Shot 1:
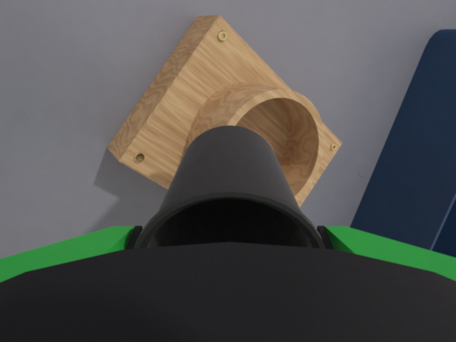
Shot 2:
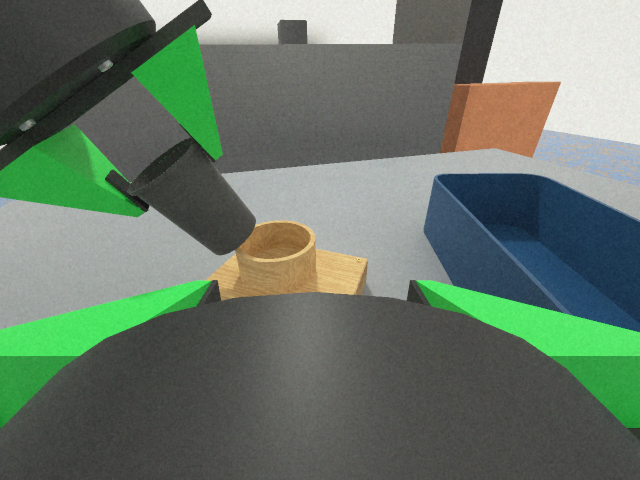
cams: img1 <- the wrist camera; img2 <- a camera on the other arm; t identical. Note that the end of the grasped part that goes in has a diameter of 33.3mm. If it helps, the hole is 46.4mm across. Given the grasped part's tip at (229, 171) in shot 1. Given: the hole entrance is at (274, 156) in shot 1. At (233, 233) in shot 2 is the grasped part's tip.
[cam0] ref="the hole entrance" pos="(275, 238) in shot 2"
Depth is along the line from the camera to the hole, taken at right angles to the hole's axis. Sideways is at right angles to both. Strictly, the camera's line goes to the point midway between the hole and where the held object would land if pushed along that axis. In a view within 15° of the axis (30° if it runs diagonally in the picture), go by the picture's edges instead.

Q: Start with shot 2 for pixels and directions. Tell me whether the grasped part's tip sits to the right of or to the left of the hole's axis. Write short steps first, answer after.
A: Leading end at (233, 233), hole at (275, 238)
Gap along the axis ≈ 8.4 mm
Pushed straight in, it lands at (236, 245)
Its miss has a component of 39.7 px to the left
Scale that way ≈ 1.58 px/mm
Offset = 39.7 / 1.58 = 25.1 mm
Answer: Left
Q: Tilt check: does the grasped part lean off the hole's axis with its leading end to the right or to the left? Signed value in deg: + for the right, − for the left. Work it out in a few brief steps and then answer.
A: Leading end at (233, 233)
50 mm back along its center line: (168, 170)
If it were straight, that would be at (217, 150)
The difference has a component of 50.4 px to the left
At about 2.07 px/mm, that's 50.4 / 2.07 = 24.3 mm
Its back end leans asin(24.3 / 50) = 29° that way, so its leading end points to the right
Answer: 29
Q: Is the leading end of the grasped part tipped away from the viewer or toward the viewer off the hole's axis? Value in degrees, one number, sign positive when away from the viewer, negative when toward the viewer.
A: 6
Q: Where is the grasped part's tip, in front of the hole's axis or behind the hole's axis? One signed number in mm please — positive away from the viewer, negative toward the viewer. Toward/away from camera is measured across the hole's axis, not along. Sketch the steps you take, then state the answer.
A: Shot 2: leading end at (233, 233), hole at (275, 238)
Shot 1: leading end at (229, 171), hole at (274, 156)
Let g be the gap along the axis, d the offset away from shot 2's camera, and s the offset to the right in shot 2
s ≈ -25.1 mm
In shot 2 it looks 6.0 mm out along the axis: 0.86 g + 0.5 d + 0.04 s = 6.0
In shot 1 it looks 11.2 mm across the axis (down is positive): -0.91 d - 0.42 s = 11.2
Solving: g = 8.6 mm, d = -0.7 mm
Answer: -0.7
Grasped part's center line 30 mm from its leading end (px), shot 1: (229, 217)
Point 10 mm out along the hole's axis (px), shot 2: (273, 225)
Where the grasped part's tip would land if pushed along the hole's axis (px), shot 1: (218, 164)
